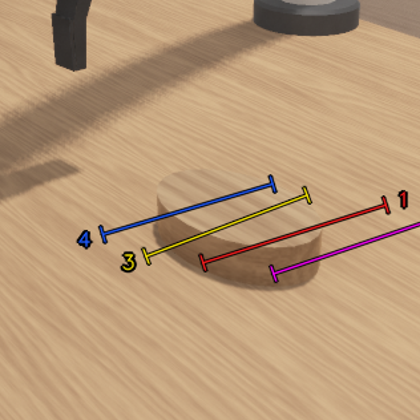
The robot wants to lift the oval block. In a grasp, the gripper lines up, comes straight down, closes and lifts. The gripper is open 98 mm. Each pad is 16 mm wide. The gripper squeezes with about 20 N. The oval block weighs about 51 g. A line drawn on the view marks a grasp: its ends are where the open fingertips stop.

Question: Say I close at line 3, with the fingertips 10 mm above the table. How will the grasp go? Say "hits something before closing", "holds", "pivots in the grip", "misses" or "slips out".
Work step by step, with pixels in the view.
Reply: Open fingertips: (146, 256) and (307, 195)
Way in: clear.
The fingers overlap it by 10 mm from their tips.
Width at the pads: 58 mm
Once gripped, the pads press on it head-on.
Weight: about 51 g
Center of mass: (236, 223), 2 mm horizontally from the middle of where it's gripped
The pads can hold that.
Answer: holds
